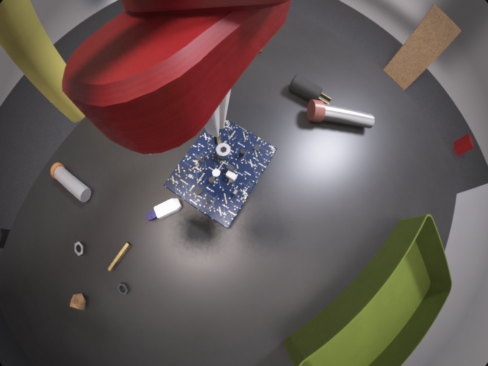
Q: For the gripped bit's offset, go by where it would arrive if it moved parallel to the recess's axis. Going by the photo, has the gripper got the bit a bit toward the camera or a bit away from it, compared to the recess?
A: A bit away from the camera, 3.3 mm.

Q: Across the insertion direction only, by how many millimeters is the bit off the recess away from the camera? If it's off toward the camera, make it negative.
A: +3.3 mm

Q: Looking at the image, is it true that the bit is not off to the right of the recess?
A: Yes

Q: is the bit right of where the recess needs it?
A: no
